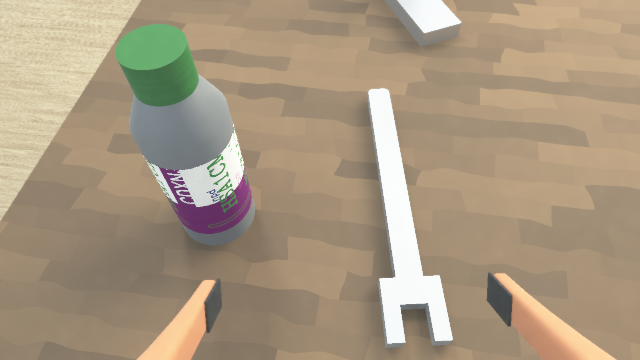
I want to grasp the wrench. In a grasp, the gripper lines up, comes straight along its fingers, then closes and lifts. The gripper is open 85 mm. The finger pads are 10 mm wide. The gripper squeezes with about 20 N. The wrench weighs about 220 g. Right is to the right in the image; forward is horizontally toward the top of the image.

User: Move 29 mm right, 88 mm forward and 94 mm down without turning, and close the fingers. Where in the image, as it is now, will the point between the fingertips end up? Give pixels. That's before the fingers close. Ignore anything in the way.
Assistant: [389, 206]

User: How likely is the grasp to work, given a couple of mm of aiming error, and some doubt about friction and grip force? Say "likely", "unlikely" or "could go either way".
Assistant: unlikely
